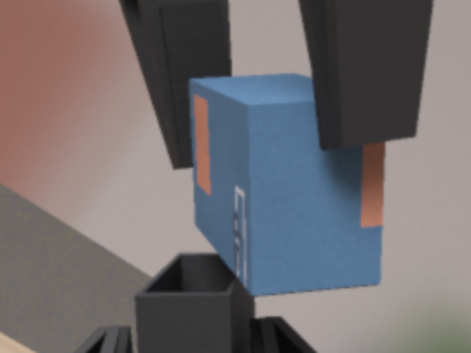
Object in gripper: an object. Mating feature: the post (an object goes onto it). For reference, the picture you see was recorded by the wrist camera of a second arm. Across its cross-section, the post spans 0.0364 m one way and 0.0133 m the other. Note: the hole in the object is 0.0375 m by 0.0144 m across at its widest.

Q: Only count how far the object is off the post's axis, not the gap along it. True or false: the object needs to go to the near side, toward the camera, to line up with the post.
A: False
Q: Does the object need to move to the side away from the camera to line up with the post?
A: Yes
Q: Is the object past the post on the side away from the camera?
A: No
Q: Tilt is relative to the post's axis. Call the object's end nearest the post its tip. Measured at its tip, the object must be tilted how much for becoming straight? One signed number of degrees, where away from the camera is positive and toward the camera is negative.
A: -6°
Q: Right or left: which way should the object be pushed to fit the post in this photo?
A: It should be pushed to the left.
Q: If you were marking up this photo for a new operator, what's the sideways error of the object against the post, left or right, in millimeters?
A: Right, 11.3 mm
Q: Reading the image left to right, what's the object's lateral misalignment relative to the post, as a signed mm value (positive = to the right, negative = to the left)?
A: +11.3 mm
